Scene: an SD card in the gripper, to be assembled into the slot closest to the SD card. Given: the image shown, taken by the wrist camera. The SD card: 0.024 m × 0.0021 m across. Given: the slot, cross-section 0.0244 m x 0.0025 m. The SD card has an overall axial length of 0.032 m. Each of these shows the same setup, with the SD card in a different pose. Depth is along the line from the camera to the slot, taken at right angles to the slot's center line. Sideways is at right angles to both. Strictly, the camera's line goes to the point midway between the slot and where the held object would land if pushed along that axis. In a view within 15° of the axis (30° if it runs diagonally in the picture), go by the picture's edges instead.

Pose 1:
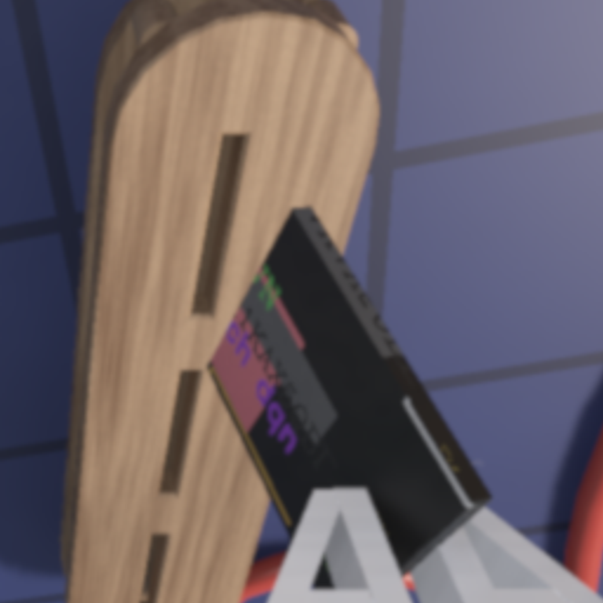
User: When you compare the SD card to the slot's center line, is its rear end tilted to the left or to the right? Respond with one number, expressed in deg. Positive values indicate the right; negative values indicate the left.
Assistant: 9

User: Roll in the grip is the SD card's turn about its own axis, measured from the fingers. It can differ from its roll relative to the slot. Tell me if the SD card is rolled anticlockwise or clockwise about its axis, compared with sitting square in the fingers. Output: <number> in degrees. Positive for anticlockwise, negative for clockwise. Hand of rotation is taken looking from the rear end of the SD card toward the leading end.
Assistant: -9

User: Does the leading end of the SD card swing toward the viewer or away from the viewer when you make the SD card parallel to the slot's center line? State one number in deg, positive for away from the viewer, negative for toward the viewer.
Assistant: 19

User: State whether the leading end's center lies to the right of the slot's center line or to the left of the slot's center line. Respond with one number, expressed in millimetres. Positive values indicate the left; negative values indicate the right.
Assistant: -1.7

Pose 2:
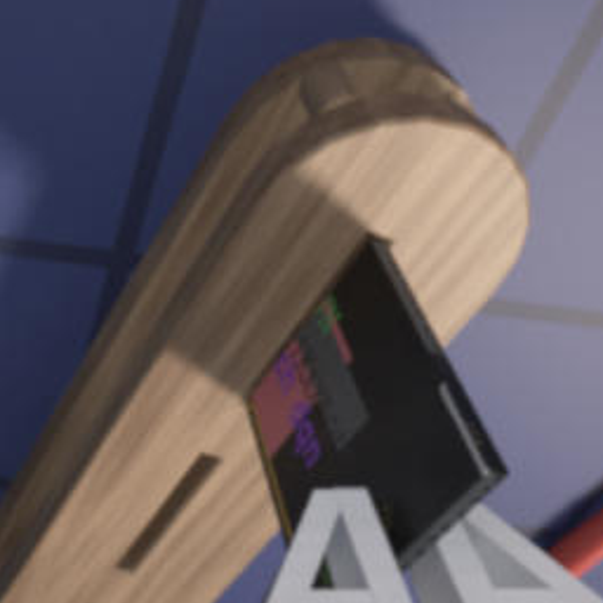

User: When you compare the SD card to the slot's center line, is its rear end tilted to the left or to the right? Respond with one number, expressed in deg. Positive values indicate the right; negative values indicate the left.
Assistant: 0

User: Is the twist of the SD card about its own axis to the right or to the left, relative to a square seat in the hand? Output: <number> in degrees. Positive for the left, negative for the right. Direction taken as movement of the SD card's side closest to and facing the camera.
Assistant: -21

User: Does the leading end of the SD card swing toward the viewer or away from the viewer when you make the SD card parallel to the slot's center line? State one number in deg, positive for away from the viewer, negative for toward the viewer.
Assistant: 0

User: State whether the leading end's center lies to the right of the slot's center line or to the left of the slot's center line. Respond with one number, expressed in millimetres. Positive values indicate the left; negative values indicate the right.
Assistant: -0.1

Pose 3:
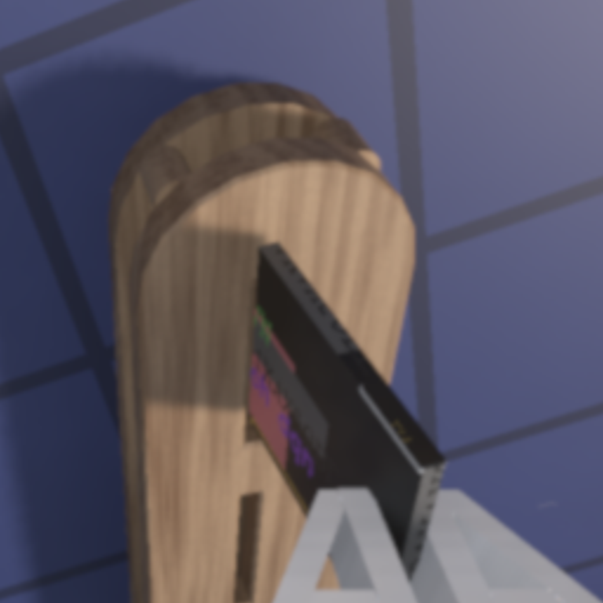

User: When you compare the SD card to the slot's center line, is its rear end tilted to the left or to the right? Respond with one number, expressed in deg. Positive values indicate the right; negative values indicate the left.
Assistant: 5

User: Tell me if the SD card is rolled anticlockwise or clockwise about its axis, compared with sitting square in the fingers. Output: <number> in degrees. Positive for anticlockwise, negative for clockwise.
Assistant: 8

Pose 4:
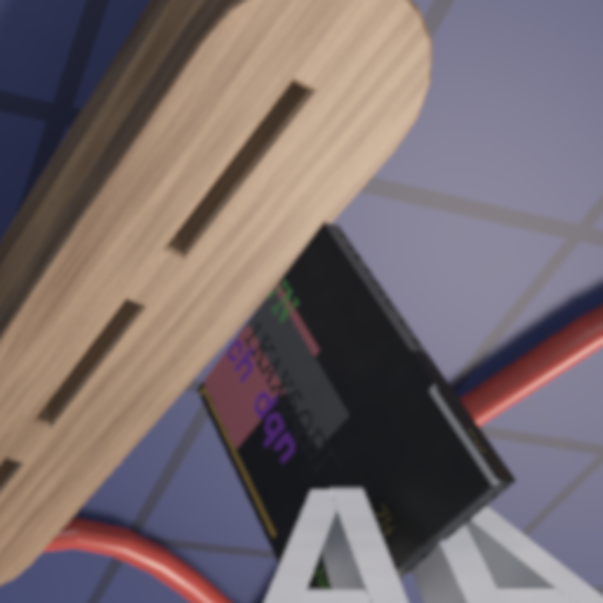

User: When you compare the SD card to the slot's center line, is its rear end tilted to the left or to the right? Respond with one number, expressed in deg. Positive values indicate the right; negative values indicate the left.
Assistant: 5

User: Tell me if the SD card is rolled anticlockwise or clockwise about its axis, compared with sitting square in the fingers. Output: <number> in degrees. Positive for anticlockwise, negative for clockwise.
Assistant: -23

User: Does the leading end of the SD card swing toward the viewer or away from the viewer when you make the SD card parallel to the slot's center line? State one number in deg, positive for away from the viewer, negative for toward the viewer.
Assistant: 8

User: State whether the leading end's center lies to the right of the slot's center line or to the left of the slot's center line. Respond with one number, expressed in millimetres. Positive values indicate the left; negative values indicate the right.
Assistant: 3.2

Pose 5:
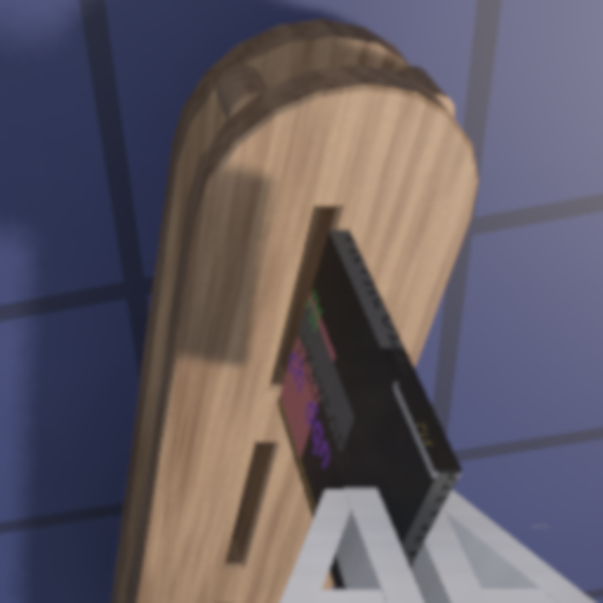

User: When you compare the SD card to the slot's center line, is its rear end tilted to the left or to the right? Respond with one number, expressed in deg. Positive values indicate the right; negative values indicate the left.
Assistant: -1

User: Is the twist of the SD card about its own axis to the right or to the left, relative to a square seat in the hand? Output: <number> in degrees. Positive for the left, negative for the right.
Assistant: 0

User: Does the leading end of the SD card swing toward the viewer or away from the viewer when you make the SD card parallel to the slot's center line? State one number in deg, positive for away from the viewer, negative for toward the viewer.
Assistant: 4

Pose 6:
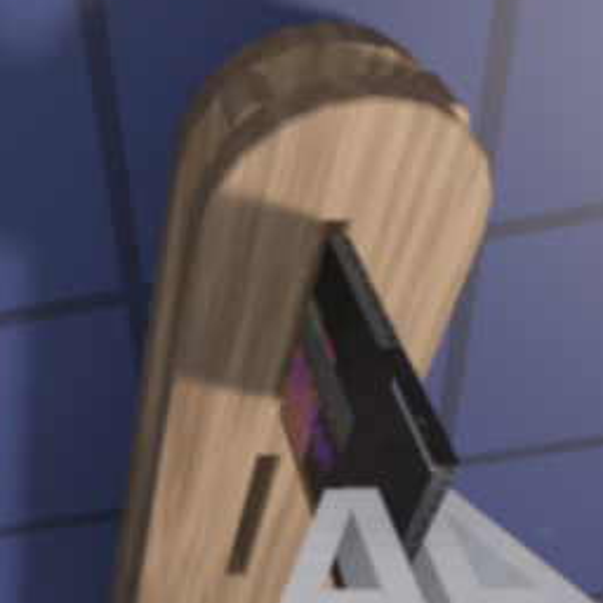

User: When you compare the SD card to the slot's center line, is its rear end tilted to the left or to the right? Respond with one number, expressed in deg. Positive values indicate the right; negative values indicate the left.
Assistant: 0

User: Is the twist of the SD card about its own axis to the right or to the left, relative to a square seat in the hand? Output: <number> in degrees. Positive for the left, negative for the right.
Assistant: 0

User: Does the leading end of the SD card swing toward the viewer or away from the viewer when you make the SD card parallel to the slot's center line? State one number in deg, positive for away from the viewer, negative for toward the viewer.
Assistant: 0

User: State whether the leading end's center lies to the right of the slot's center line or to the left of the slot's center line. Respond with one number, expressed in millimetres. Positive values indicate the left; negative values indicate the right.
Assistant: 0.0

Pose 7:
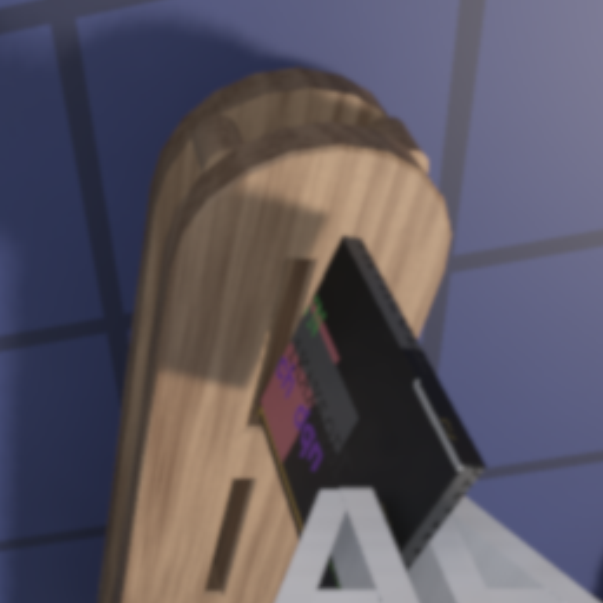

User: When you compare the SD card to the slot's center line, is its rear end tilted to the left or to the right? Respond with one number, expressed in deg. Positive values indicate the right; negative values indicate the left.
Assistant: 1

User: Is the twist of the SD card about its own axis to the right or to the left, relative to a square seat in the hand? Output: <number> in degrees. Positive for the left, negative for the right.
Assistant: -10

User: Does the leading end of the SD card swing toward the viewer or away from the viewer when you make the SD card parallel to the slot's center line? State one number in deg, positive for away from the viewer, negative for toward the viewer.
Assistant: 1

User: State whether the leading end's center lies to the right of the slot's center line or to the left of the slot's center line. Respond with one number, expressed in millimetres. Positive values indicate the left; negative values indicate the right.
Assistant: -3.6

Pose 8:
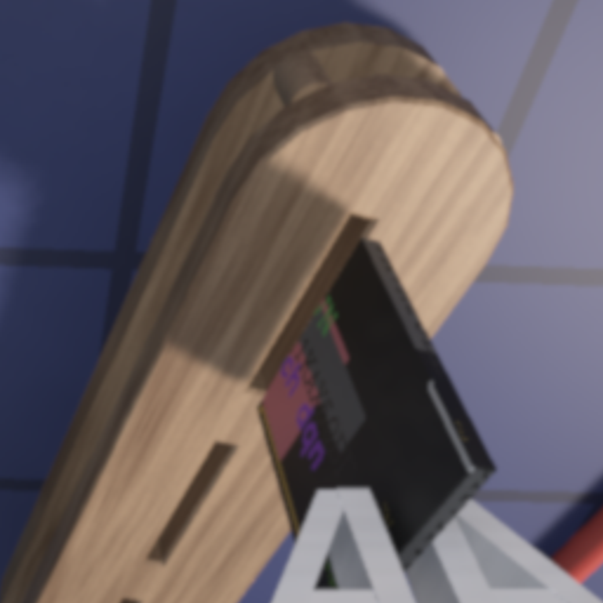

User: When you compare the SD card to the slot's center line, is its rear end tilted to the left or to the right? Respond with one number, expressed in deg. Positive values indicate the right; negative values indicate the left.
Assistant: 0

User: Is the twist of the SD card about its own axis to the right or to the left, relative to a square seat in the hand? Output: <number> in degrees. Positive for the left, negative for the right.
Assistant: -15

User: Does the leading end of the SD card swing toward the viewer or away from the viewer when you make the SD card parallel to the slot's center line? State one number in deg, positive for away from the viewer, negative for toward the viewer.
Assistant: 0

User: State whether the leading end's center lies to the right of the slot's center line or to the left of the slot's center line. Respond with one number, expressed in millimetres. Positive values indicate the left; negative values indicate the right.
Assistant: 0.0
